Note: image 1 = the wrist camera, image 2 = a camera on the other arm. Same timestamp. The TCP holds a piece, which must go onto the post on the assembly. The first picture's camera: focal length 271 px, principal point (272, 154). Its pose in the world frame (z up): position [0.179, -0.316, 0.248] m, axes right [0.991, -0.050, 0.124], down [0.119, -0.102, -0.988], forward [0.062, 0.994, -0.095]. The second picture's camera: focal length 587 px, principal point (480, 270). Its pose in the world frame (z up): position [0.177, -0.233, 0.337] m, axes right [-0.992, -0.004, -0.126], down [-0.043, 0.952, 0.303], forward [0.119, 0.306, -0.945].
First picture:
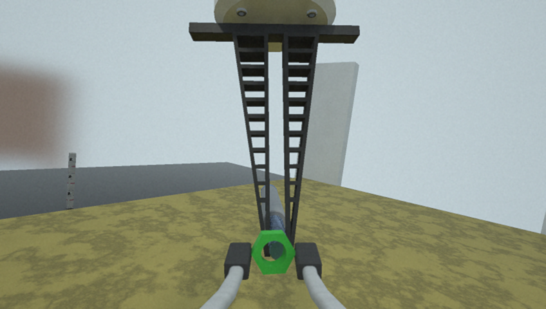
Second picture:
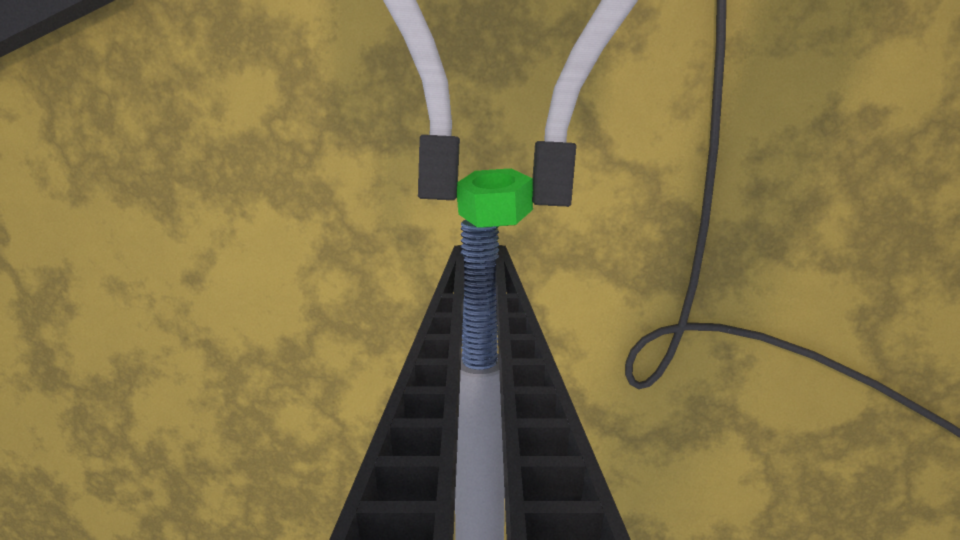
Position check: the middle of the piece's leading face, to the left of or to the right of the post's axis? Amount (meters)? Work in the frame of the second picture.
0.0040 m right
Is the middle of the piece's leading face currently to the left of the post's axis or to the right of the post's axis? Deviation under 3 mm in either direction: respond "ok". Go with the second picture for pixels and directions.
right
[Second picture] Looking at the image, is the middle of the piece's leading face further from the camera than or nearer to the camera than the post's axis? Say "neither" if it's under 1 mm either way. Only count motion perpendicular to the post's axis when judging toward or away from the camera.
nearer
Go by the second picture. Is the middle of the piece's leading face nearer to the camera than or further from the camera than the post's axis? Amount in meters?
0.0023 m nearer
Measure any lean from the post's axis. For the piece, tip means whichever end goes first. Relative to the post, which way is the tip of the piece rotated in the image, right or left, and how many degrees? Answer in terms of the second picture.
Right, 4 degrees
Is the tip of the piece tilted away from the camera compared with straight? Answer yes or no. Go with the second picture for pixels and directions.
yes
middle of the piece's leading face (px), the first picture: (271, 248)
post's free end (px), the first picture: (280, 250)
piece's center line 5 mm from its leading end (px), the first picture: (273, 251)
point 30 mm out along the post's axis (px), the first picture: (287, 287)
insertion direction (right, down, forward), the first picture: [-0.05, -0.07, 1.00]
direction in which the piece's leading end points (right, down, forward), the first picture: [-0.12, 0.10, 0.99]
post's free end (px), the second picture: (479, 222)
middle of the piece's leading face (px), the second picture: (495, 213)
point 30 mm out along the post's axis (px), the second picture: (479, 98)
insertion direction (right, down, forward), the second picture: [0.00, 0.94, 0.34]
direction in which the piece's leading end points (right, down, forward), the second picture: [0.07, 0.87, 0.49]
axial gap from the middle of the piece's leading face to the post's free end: 0.0029 m
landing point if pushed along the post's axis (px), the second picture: (495, 224)
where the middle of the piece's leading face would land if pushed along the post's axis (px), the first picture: (271, 246)
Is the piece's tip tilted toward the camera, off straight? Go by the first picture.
No.
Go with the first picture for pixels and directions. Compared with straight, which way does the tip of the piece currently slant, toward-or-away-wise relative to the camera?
Away from the camera
